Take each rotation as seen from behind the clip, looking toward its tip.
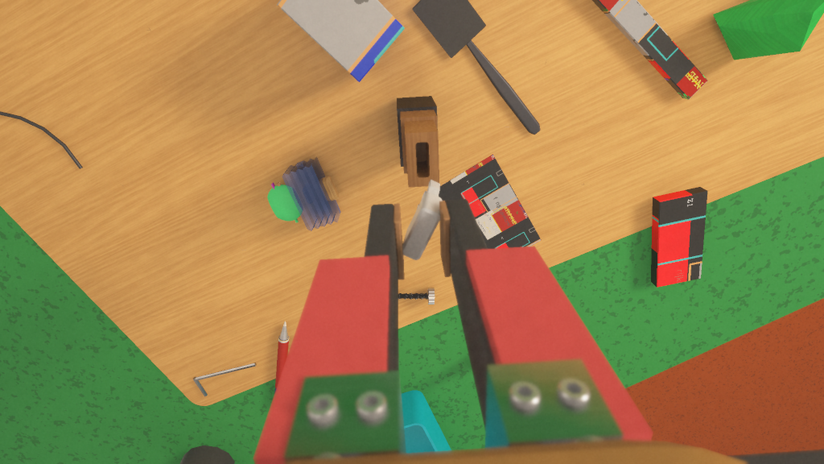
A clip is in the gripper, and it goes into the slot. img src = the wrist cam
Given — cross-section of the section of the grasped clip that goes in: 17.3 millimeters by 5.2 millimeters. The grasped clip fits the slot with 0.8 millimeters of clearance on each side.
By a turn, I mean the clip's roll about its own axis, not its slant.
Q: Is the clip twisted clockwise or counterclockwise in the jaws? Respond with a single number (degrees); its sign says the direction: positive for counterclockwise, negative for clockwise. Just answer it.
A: -28
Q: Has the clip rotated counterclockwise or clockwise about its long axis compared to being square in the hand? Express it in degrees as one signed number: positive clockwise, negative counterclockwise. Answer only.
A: 28
